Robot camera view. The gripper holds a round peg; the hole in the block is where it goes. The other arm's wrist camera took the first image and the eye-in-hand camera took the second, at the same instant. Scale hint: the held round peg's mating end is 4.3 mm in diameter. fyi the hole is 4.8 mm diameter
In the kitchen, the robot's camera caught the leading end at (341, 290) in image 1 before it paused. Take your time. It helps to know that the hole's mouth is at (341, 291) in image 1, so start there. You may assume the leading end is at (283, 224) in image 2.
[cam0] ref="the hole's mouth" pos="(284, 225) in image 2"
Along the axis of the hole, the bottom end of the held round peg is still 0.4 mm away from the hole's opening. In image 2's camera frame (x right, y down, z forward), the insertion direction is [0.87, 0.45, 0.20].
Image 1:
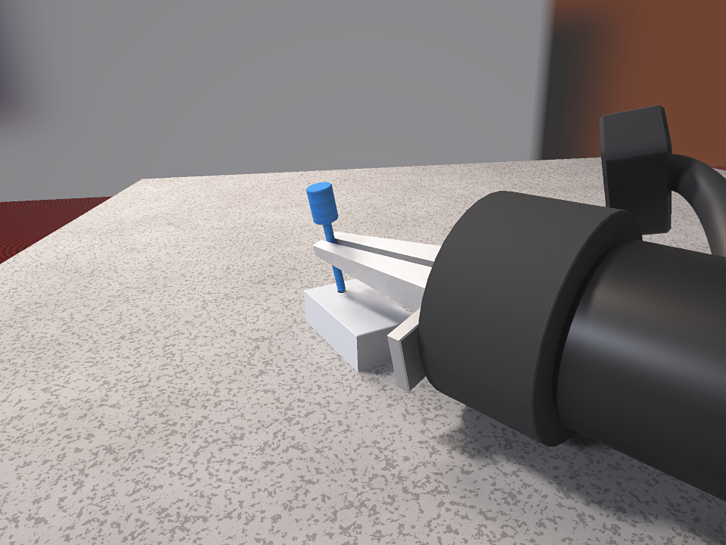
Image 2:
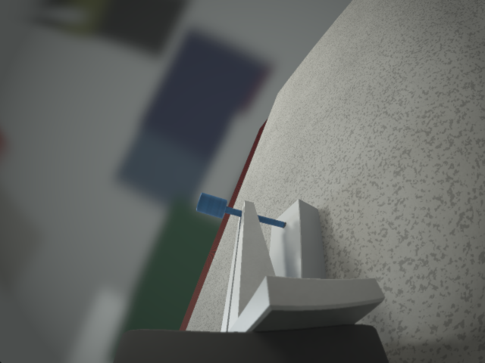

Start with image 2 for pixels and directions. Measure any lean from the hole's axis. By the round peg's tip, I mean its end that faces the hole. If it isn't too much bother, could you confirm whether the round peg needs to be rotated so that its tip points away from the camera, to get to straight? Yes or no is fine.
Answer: Yes
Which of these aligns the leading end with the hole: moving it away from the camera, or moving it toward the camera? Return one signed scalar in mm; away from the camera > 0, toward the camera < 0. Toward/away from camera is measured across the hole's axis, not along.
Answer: 0
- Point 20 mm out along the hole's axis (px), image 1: (340, 254)
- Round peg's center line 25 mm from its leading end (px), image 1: (332, 247)
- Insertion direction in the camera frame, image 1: [0.03, 0.94, 0.35]
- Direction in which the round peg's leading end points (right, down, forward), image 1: [0.17, 0.87, 0.47]
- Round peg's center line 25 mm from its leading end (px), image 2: (248, 215)
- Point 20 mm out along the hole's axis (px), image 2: (258, 213)
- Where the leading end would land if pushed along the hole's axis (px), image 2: (284, 225)
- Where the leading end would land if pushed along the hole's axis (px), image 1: (341, 291)
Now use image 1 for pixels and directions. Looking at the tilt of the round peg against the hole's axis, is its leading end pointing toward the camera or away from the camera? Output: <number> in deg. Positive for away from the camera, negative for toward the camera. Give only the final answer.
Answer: 7
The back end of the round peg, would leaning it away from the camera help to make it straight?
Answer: Yes
